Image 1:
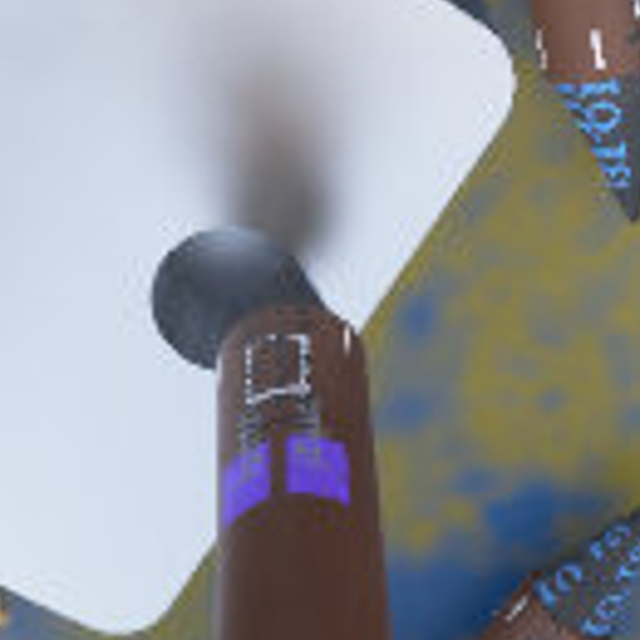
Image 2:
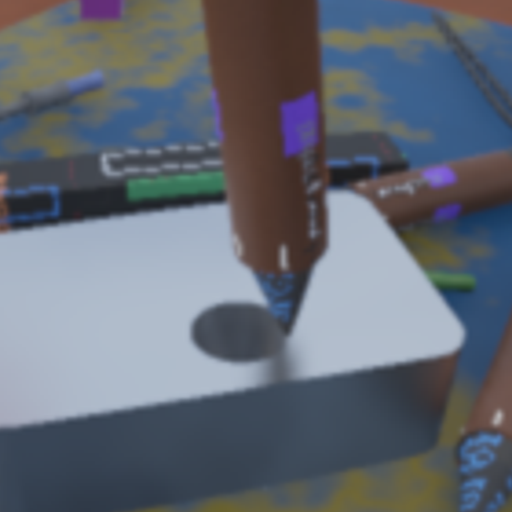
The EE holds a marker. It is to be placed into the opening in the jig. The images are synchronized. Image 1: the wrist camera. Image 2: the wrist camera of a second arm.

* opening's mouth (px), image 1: (228, 301)
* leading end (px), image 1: (287, 258)
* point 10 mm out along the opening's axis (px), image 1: (228, 339)
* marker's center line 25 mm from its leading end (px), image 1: (293, 388)
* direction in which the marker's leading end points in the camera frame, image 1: [-0.03, -0.72, 0.69]
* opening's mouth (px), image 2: (239, 330)
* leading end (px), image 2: (287, 333)
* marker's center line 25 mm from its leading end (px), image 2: (279, 224)
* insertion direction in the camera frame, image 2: [-0.01, 0.77, 0.64]
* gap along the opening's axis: 0.3 mm
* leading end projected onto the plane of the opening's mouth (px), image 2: (287, 334)
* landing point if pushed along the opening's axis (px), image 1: (287, 258)

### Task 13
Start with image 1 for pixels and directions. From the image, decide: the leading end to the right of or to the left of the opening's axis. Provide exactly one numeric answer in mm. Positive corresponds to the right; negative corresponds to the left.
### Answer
7.1

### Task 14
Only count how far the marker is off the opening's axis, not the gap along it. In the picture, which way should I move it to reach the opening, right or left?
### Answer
left

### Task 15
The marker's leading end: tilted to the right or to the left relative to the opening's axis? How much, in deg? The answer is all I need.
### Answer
1° right

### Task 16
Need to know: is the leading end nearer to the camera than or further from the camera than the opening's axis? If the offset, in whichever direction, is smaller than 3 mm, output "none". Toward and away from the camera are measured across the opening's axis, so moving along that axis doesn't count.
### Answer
nearer

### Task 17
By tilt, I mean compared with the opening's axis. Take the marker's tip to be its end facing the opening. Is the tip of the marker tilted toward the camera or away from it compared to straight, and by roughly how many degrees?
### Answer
Toward the camera, 9°

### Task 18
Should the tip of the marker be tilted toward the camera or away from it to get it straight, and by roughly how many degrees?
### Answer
Away from the camera, 9°

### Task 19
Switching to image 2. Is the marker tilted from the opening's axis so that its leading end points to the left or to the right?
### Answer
right

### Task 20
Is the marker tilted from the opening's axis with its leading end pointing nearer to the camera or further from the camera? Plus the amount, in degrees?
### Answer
7° further
